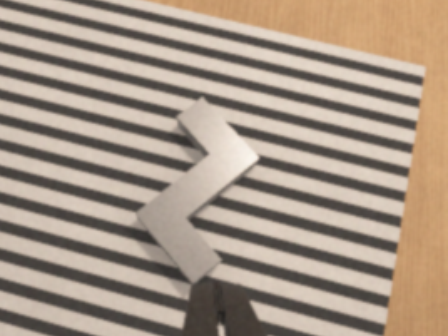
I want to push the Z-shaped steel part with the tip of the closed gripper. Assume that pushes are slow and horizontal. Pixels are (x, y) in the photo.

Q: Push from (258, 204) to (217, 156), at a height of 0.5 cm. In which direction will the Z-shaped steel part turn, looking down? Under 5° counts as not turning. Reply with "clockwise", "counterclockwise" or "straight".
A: counterclockwise
